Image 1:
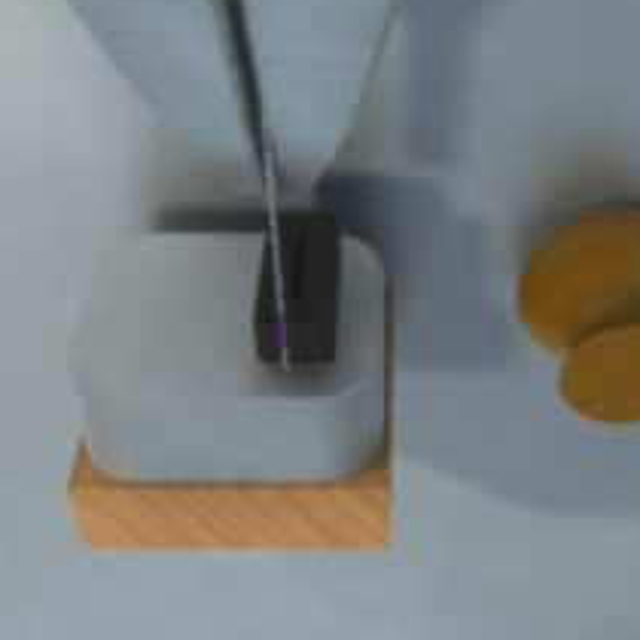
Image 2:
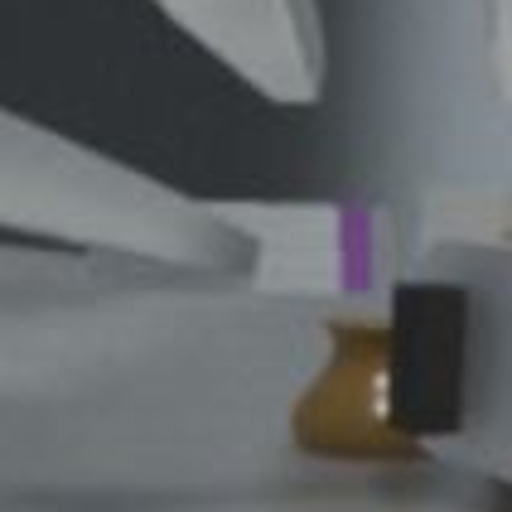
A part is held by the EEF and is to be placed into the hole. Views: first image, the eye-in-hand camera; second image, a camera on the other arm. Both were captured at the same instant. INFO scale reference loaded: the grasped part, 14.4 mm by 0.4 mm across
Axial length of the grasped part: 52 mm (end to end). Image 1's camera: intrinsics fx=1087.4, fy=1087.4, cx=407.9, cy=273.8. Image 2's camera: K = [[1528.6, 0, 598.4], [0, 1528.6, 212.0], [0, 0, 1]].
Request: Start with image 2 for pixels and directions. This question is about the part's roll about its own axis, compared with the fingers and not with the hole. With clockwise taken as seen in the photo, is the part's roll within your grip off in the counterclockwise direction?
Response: Yes

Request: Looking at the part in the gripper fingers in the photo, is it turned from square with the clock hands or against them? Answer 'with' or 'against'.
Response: against

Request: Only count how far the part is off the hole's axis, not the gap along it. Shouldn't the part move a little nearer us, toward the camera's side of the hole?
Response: No

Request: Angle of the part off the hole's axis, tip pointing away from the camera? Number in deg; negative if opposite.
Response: -1

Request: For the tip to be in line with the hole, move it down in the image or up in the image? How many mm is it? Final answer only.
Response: 18.5 mm down

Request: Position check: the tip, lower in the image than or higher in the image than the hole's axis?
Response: Higher

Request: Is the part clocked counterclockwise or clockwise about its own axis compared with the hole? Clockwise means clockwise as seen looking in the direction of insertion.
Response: Counterclockwise

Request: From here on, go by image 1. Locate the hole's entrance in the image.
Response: (298, 265)

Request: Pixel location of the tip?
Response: (283, 332)

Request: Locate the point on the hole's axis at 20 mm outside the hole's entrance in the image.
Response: (289, 160)

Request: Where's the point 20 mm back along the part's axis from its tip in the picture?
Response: (273, 220)

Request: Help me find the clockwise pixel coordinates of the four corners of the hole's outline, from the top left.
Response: (299, 235), (305, 235), (298, 298), (291, 298)

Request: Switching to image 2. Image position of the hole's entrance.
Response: (405, 358)

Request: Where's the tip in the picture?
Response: (392, 250)

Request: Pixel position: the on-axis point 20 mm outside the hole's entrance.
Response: (298, 361)

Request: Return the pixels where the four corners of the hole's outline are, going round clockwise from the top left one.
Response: (406, 314), (408, 315), (404, 401), (401, 401)

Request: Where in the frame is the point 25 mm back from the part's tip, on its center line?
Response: (254, 248)

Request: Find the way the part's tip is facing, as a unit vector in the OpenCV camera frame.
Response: [0.81, 0.03, 0.59]

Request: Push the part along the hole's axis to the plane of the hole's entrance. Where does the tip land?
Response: (411, 250)

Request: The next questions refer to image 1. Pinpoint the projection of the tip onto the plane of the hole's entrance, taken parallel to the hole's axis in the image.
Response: (285, 351)
